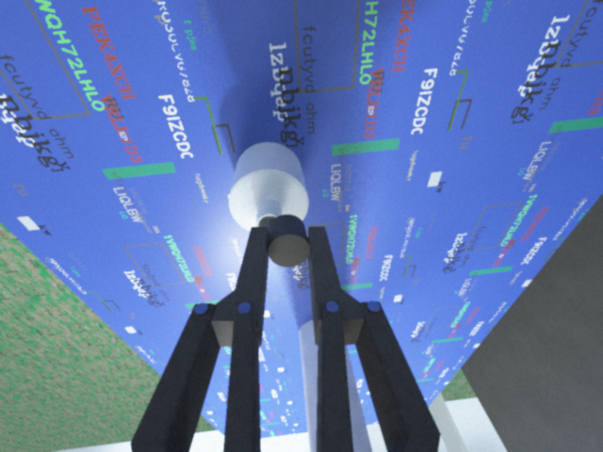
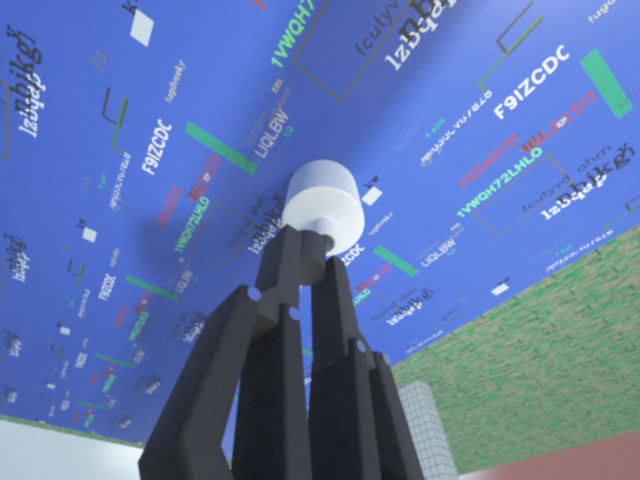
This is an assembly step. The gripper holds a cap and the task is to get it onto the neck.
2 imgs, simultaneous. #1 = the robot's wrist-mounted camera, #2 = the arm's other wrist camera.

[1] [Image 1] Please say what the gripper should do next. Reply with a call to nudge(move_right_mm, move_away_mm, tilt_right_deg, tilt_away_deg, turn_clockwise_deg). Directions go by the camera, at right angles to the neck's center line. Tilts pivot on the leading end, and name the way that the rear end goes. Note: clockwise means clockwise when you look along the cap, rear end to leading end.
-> nudge(-9.8, 1.9, -1, 5, 0)
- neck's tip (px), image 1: (269, 224)
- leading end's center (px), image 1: (286, 229)
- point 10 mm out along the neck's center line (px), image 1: (269, 235)
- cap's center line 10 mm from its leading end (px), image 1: (287, 240)
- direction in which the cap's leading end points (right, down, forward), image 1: [-0.10, -0.56, 0.82]
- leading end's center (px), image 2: (307, 244)
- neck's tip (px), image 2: (323, 243)
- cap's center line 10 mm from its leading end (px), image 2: (305, 257)
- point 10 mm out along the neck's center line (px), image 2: (323, 254)
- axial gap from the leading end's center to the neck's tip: 0.78 cm
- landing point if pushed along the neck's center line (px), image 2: (307, 236)
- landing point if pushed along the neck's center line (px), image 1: (286, 221)

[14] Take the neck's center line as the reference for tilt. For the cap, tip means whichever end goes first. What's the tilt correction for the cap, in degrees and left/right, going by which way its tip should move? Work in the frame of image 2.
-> 4° left

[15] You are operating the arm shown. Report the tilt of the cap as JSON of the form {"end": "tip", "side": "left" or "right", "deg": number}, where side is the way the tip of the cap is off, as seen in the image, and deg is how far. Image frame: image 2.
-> {"end": "tip", "side": "right", "deg": 4}
